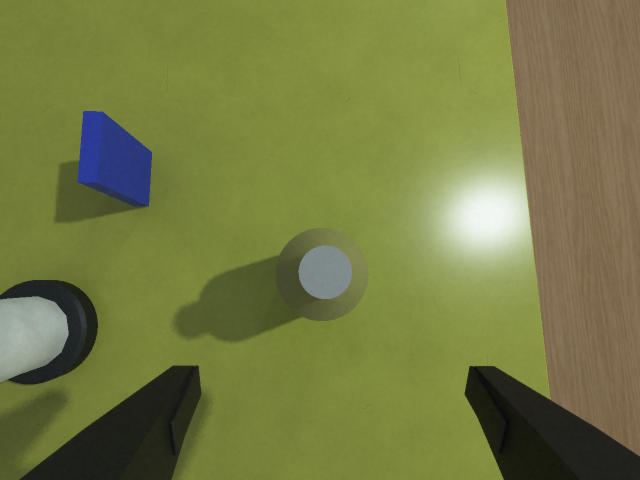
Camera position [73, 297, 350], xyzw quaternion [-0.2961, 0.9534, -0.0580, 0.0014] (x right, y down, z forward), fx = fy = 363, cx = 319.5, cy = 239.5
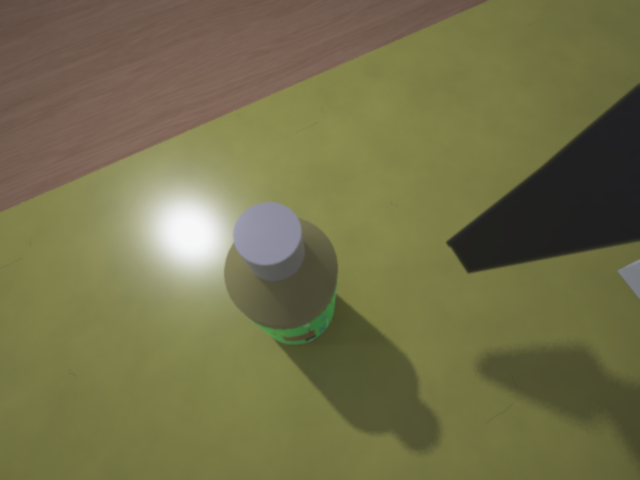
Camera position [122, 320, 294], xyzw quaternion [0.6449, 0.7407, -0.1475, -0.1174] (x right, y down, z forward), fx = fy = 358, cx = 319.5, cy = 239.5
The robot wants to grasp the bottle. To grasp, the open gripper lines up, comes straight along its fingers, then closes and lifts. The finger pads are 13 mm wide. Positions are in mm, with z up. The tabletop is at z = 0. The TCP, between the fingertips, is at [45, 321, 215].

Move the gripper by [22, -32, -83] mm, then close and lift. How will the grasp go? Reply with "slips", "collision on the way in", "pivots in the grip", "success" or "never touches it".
success

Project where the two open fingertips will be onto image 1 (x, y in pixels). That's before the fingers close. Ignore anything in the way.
[243, 275] and [403, 276]

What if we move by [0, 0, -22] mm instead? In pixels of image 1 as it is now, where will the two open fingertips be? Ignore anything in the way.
[216, 365] and [444, 365]

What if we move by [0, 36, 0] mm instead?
[138, 468] and [413, 467]

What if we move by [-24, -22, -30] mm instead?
[293, 350] and [506, 350]

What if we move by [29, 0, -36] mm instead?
[172, 322] and [381, 323]
